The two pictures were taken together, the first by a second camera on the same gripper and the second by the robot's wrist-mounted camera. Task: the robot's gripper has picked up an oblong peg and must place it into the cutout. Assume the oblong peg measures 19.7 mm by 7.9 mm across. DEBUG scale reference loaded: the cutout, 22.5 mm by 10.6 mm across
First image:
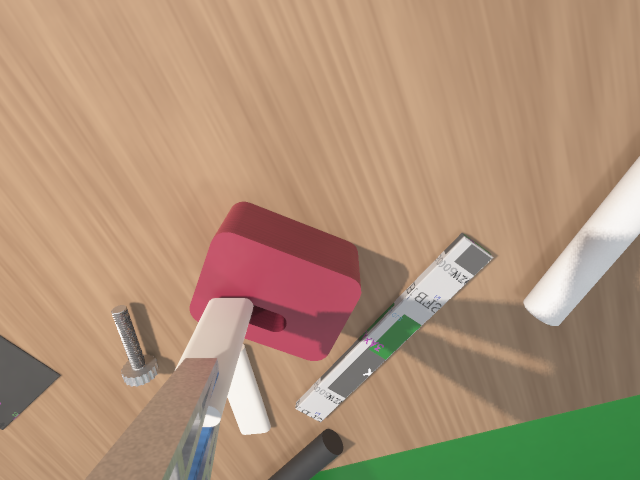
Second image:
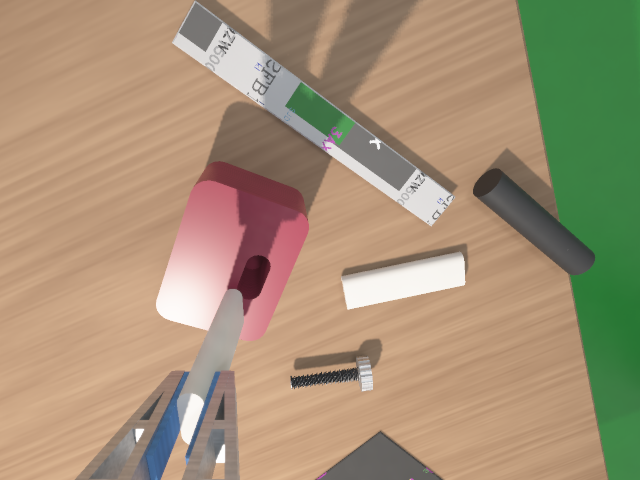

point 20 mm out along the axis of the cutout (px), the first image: [254, 348]
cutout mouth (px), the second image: [253, 277]
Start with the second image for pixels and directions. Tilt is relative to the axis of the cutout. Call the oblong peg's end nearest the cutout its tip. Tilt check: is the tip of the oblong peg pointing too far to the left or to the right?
right
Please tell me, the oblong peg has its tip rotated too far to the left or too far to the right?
Too far to the right.
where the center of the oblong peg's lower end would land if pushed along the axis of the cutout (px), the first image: [232, 301]
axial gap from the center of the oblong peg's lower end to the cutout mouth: 3.7 mm
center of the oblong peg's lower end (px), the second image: [234, 309]
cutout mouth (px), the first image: [262, 318]
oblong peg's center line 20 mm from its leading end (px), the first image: [220, 331]
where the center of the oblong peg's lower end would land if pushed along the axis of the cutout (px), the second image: [234, 304]
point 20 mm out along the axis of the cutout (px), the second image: [251, 302]
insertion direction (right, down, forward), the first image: [0.04, -0.44, 0.89]
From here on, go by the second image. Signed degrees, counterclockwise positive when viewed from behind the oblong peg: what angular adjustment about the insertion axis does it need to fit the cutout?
-23
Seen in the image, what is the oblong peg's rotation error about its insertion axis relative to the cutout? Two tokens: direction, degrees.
anticlockwise 23
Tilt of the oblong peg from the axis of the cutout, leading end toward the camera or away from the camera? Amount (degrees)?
1 degree away
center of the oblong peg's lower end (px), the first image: [230, 306]
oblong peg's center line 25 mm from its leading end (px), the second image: [221, 342]
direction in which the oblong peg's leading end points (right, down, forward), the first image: [0.00, -0.35, 0.93]
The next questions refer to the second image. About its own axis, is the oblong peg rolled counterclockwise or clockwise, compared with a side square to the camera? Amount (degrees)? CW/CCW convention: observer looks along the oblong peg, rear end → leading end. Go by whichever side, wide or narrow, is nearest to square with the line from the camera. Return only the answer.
22 degrees counterclockwise
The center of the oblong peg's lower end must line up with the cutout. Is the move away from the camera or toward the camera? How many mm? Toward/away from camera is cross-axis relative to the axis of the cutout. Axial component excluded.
14.2 mm toward
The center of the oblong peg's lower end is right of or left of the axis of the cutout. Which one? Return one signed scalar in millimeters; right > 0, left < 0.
-6.6
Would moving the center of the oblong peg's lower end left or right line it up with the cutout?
right
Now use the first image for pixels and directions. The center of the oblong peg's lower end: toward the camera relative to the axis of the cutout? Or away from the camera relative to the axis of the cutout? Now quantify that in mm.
4.3 mm toward
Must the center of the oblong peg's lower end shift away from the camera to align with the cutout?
yes
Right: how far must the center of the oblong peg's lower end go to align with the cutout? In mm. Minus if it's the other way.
15.1
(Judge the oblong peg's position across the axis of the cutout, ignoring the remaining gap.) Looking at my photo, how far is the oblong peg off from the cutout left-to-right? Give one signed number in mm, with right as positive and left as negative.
-15.1 mm
